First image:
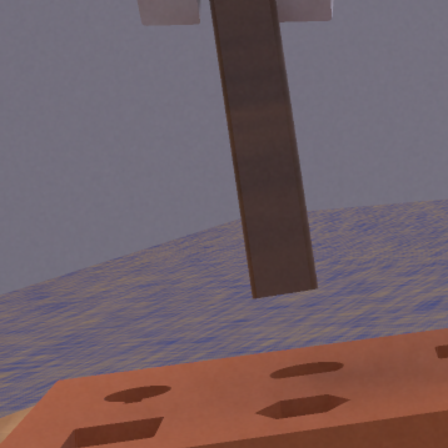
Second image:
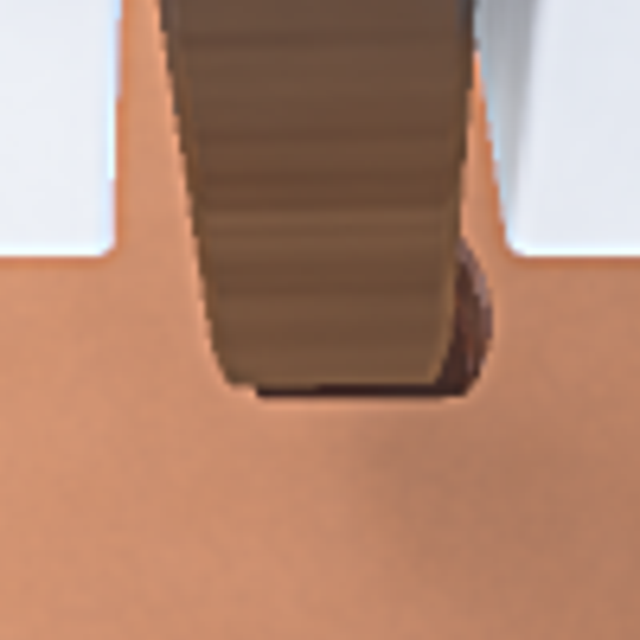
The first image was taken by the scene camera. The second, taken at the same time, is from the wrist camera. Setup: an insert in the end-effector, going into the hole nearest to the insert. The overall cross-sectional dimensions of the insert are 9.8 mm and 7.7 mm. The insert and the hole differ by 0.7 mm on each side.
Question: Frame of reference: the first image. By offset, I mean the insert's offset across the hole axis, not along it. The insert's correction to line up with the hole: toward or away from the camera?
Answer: Away

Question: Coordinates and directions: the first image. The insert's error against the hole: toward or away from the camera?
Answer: Toward

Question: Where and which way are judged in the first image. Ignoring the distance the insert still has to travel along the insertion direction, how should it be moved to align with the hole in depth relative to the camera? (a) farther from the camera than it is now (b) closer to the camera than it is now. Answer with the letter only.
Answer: a

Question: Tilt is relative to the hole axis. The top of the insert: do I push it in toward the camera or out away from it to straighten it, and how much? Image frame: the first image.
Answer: In toward the camera, 7 degrees

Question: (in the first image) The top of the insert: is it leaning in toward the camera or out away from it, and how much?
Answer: Out away from the camera, 7 degrees

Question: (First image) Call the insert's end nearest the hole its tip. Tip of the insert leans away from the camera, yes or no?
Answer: No

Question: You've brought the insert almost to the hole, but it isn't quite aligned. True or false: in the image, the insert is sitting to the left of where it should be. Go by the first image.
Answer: True

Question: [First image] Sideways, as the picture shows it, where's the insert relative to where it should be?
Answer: Too far left

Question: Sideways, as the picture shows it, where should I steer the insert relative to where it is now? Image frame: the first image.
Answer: Further right
